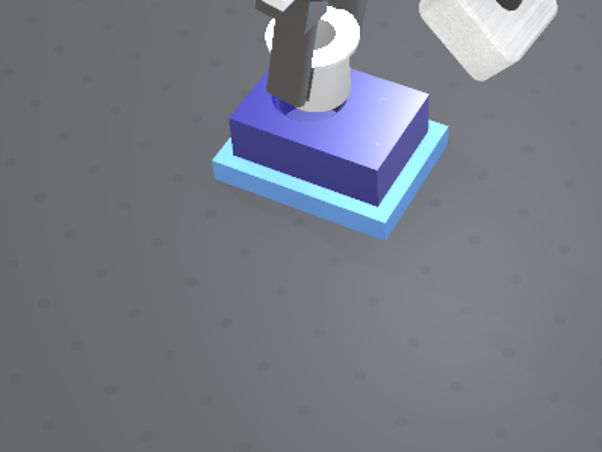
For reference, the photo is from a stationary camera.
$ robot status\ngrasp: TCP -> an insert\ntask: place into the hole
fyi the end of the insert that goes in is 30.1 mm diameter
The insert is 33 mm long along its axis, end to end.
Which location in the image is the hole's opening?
(309, 95)
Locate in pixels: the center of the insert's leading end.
(317, 87)
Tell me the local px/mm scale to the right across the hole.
2.2
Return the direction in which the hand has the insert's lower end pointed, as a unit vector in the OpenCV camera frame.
[0.02, 0.63, 0.78]
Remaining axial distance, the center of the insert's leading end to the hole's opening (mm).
6.3 mm
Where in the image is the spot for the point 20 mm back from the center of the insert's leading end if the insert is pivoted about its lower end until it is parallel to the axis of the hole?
(315, 54)
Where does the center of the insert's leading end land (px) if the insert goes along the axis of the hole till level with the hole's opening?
(317, 98)
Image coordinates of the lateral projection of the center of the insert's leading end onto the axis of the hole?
(309, 84)
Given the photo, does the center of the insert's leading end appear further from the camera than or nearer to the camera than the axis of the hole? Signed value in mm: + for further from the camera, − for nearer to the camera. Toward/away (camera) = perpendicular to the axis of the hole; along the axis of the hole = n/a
-2.4
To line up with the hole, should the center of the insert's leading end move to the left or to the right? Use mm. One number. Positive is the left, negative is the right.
3.6
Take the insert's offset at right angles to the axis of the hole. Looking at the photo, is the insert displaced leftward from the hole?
No
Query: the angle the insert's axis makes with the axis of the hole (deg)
2°
